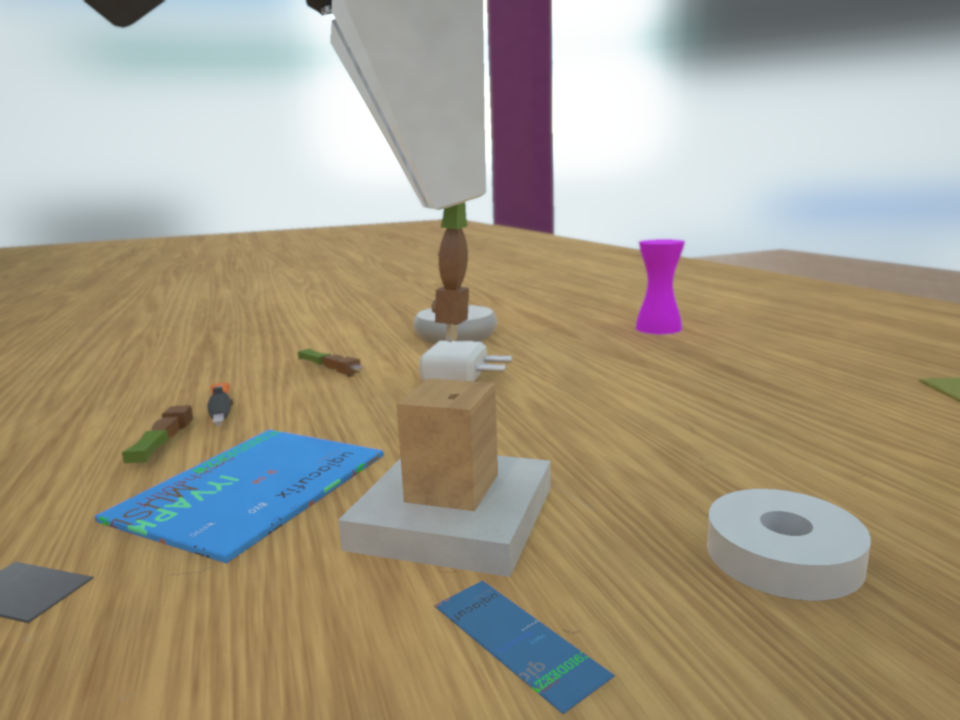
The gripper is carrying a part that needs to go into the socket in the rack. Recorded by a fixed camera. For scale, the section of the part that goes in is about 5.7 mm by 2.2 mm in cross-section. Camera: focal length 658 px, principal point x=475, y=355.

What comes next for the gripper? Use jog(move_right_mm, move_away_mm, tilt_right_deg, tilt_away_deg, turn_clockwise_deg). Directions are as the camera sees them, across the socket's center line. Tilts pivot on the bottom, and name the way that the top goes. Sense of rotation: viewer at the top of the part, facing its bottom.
jog(-0.3, -1.4, -4, 0, 0)

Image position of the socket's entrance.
x=453, y=396

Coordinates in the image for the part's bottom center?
x=451, y=340

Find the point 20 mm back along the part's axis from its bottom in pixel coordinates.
x=452, y=280

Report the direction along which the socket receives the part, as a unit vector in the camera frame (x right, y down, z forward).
[0.04, 0.96, 0.27]

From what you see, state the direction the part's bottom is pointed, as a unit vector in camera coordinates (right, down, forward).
[-0.04, 0.96, 0.27]

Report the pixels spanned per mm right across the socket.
3.0

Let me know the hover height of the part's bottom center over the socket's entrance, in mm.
19.2 mm

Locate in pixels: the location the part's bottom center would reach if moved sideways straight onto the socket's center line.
x=450, y=341

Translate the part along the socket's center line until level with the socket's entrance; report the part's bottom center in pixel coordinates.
x=453, y=394
